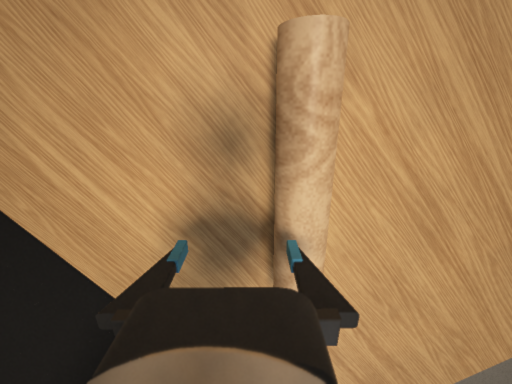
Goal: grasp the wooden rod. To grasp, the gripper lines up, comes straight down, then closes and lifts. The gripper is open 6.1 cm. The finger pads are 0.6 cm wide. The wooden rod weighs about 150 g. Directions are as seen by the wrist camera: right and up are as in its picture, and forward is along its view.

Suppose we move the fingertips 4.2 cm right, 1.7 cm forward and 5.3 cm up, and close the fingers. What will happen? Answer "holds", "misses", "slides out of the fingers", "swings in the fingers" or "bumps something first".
holds
